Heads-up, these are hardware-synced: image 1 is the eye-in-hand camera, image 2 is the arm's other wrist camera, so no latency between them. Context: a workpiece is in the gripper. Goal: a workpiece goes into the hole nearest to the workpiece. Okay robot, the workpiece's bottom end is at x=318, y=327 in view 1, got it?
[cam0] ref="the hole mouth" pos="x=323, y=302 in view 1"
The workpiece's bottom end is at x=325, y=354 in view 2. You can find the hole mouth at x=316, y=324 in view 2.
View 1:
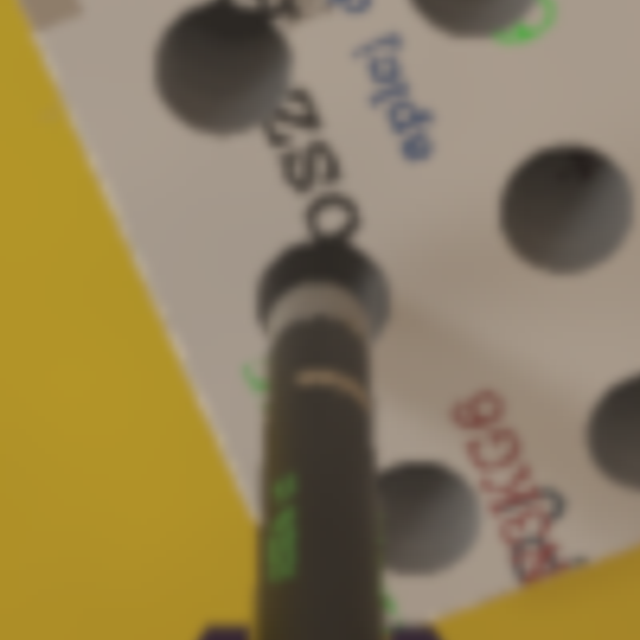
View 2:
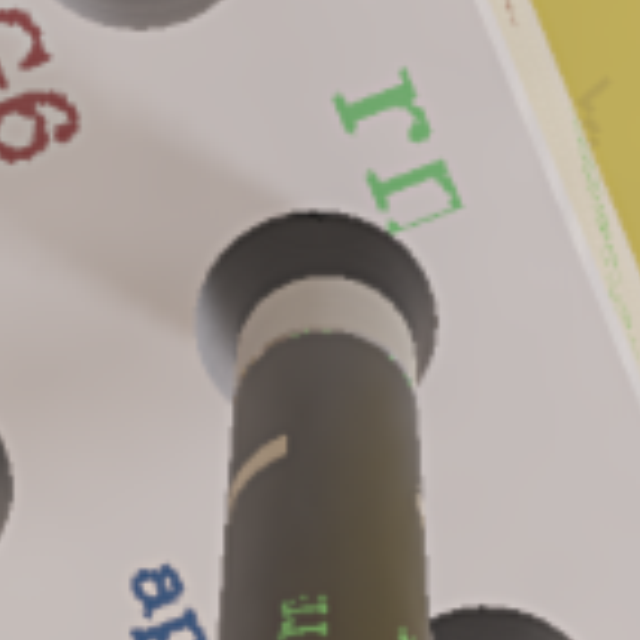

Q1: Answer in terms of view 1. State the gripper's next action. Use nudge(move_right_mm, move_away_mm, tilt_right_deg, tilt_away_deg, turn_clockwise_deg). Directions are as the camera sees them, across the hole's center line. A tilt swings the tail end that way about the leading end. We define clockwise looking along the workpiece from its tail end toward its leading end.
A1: nudge(0.6, -0.4, 0, 0, 0)
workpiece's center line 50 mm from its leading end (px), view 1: x=319, y=543
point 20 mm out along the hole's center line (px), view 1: x=323, y=373
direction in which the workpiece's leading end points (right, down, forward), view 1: [0.00, -0.30, 0.95]
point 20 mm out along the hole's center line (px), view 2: x=315, y=447
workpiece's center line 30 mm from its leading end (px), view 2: x=324, y=558
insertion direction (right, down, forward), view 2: [0.00, -0.30, 0.95]
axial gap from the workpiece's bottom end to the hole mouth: 6 mm
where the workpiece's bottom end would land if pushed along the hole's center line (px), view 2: x=325, y=318
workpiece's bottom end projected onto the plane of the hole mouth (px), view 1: x=318, y=306

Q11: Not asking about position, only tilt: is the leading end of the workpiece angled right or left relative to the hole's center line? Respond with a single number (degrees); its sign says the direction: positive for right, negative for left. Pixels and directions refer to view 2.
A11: 0
